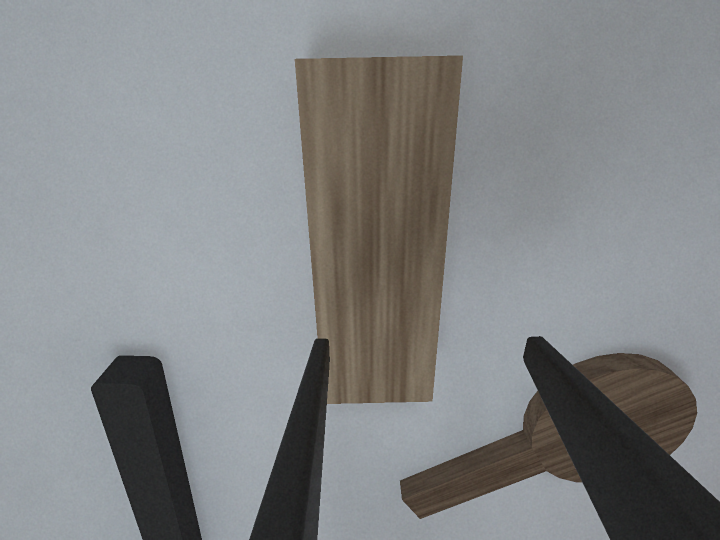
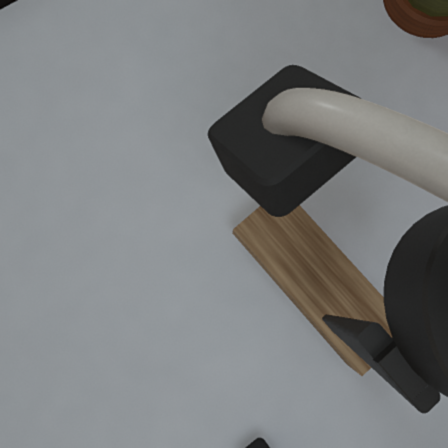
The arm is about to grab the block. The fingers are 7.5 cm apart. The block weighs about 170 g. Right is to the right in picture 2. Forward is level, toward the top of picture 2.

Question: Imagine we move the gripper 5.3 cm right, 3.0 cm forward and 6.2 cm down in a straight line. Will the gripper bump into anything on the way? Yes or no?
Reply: Yes
